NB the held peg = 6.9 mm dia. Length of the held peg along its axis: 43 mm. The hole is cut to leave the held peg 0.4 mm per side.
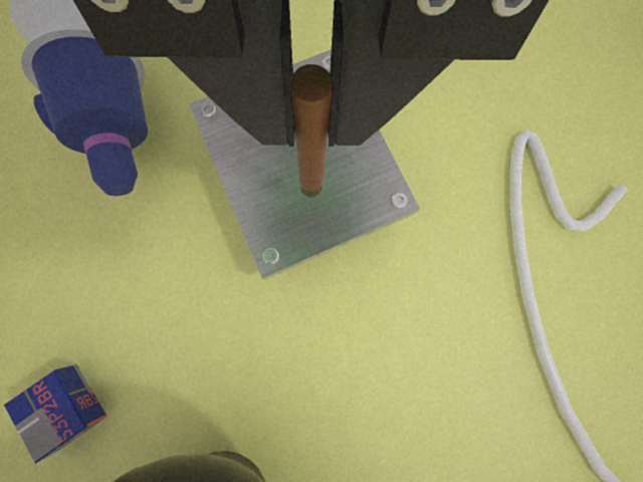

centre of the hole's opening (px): (311, 186)
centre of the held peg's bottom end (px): (311, 179)
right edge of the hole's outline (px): (322, 186)
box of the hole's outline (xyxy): [300, 176, 322, 197]
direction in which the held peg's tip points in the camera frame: [-0.01, 0.18, 0.98]
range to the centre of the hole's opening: 12.2 cm
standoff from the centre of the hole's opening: 20.4 mm
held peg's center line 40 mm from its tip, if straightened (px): (311, 94)
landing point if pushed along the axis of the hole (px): (311, 201)
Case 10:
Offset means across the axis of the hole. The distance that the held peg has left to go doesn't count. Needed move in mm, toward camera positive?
-5.4 mm
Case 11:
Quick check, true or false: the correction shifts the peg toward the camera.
False
